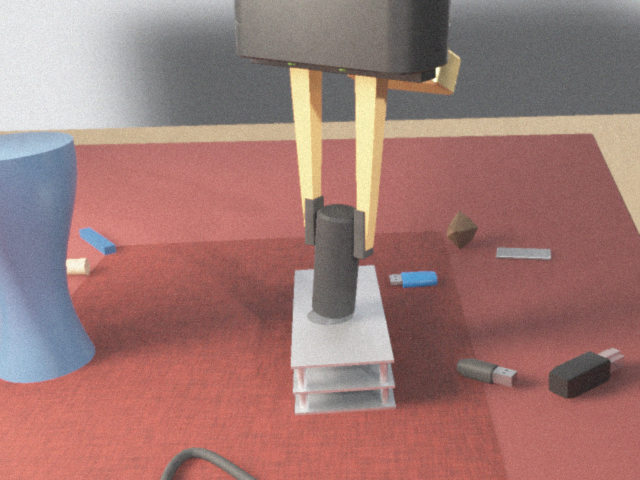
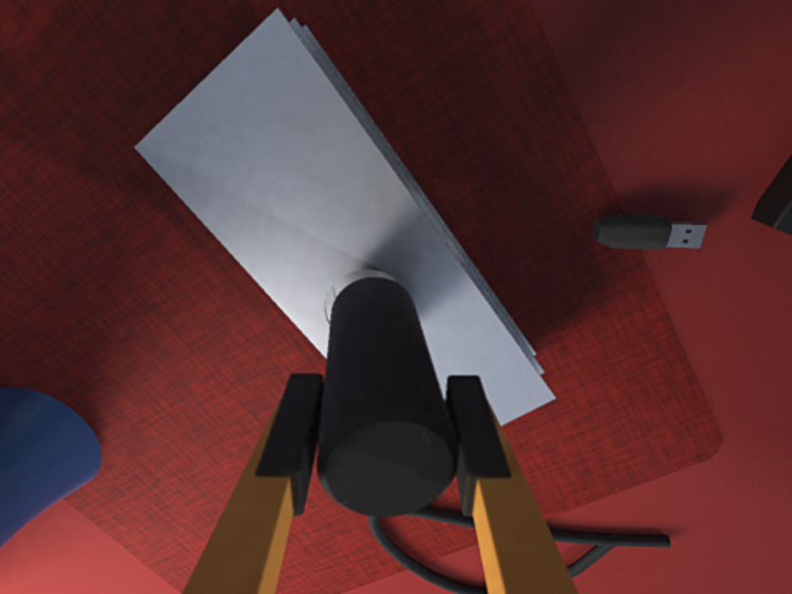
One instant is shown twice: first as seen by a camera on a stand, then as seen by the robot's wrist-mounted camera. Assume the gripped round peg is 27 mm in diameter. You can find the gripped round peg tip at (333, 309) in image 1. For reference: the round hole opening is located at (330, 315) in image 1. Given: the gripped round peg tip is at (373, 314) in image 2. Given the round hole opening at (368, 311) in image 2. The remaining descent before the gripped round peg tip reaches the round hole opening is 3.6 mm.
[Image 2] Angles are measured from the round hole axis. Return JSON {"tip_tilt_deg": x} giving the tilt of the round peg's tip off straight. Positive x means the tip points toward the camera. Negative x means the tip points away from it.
{"tip_tilt_deg": -2.4}
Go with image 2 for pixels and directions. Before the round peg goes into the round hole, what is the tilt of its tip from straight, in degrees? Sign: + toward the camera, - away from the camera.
-2.4°
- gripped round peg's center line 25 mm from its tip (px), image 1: (335, 273)
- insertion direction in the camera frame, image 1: [0.07, 0.94, 0.33]
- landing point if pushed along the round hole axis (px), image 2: (374, 309)
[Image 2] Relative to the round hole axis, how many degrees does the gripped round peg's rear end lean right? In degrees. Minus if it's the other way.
8.0
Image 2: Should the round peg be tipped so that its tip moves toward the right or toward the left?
Its tip should move toward the right.
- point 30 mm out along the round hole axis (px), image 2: (356, 361)
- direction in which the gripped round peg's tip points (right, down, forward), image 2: [-0.09, -0.41, 0.91]
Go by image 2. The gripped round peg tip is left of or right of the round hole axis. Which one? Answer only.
right
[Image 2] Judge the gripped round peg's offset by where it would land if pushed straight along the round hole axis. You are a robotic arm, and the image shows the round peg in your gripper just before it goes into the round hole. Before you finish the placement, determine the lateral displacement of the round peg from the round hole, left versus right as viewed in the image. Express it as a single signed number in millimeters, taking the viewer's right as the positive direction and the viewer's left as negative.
+2 mm
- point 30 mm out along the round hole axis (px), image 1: (327, 270)
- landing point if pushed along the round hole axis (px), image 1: (333, 315)
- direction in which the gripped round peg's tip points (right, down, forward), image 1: [-0.06, 0.91, 0.40]
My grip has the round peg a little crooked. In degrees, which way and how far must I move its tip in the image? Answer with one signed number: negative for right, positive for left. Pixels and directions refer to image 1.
-7.0°
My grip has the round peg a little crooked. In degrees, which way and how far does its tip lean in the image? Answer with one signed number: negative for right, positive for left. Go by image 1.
7.0°
